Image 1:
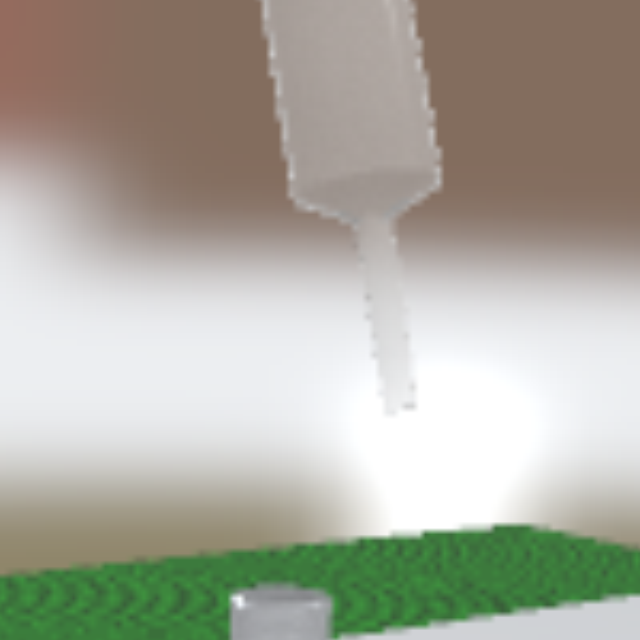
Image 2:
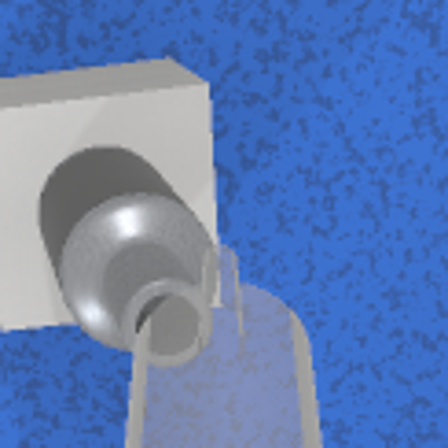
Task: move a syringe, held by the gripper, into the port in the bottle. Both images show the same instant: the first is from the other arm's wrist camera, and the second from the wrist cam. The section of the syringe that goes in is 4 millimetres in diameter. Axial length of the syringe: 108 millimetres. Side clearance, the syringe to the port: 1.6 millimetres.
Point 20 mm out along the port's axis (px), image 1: x=285, y=399
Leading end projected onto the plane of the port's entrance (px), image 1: x=394, y=605
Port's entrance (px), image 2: x=168, y=324
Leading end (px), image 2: x=219, y=259
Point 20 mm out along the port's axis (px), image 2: x=197, y=375
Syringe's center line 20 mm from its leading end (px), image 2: x=221, y=349
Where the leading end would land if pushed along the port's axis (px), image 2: x=188, y=221
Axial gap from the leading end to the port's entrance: 19.6 mm
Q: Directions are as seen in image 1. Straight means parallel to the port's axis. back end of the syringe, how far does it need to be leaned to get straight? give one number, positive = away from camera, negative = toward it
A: -10°
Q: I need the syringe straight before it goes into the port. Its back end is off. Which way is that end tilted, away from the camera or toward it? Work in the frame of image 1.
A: Away from the camera.
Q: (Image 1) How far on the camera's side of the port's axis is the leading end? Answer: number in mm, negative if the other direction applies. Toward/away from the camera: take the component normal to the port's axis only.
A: 3.0
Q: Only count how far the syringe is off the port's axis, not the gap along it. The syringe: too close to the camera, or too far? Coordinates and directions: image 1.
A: Too close
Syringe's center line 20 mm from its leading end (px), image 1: x=371, y=212
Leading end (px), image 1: x=401, y=409
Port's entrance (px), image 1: x=281, y=595
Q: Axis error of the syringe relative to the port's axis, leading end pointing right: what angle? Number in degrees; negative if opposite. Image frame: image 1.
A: 10
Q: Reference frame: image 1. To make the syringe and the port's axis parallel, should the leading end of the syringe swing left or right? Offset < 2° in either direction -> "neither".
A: Left
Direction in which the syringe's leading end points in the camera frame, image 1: [0.14, 0.99, 0.05]
